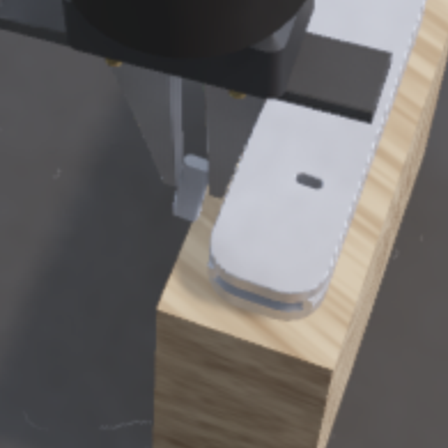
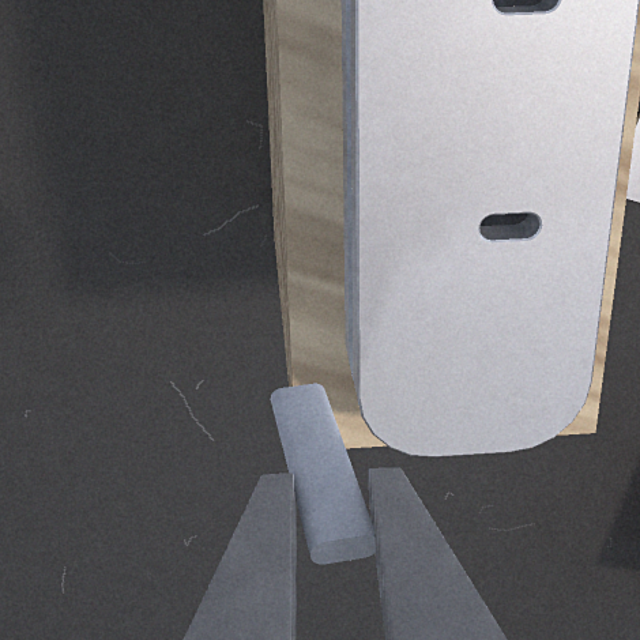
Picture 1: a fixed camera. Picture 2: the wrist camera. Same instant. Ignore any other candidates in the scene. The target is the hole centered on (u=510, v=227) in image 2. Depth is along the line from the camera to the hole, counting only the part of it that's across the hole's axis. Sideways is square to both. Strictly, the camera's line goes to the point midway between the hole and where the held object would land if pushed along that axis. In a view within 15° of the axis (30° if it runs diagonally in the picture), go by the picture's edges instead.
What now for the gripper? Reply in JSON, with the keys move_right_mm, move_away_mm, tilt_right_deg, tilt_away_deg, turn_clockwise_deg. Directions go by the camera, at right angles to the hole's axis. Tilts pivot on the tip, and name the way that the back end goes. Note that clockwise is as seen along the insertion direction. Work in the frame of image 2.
{"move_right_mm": 38.1, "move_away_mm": -13.3, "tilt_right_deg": -5, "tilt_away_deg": -5, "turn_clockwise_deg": 2}
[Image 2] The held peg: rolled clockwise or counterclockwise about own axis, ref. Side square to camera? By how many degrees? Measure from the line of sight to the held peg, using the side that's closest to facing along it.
11° clockwise
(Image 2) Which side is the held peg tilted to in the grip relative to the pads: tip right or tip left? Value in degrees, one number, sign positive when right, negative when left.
-9
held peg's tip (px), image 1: (185, 213)
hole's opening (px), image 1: (309, 180)
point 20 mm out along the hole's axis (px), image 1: (314, 147)
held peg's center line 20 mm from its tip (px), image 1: (192, 184)
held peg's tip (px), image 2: (297, 395)
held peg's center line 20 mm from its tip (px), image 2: (322, 475)
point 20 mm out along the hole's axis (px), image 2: (552, 282)
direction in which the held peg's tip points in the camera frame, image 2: [-0.18, -0.47, 0.86]
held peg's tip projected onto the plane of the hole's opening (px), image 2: (297, 390)
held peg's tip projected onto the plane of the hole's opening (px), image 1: (185, 215)
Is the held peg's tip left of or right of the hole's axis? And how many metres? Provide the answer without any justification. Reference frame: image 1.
0.0366 m left
